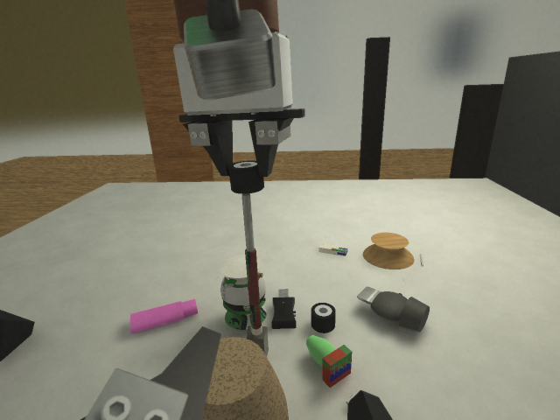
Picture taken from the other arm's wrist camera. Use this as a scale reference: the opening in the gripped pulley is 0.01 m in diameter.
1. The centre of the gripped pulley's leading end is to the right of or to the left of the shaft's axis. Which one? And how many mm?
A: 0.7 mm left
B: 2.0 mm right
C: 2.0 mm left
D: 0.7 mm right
B
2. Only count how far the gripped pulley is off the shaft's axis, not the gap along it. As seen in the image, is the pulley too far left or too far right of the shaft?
Too far right
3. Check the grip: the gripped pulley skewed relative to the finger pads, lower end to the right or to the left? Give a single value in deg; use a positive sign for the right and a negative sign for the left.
0
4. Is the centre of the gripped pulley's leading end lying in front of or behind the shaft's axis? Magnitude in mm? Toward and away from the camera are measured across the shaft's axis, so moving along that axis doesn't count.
Can't tell exactly from this view: probably between 7.0 mm in front and 5.0 mm behind. A closer look or another angle would help.
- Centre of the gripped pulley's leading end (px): (247, 188)
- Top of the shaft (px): (246, 194)
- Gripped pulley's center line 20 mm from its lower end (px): (245, 166)
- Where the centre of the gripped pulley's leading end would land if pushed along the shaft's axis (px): (248, 193)
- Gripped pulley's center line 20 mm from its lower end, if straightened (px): (246, 166)
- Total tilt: 2°
